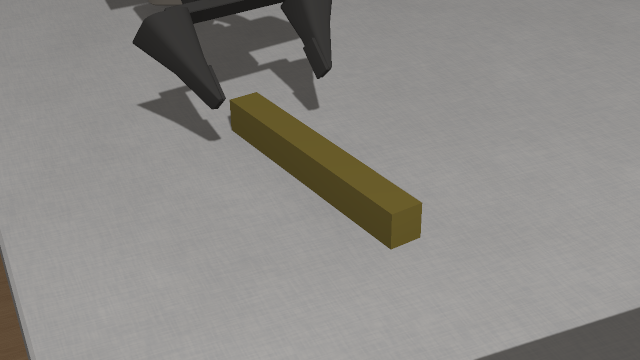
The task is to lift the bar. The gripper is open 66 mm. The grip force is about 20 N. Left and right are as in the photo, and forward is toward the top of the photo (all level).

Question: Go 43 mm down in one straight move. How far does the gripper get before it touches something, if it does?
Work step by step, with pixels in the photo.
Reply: Path of the gripper's tip: (273, 88) to (276, 155)
Height above the table: 42 mm to -1 mm
After 38 mm, a finger hits the table at (320, 135).
Answer: About 38 mm
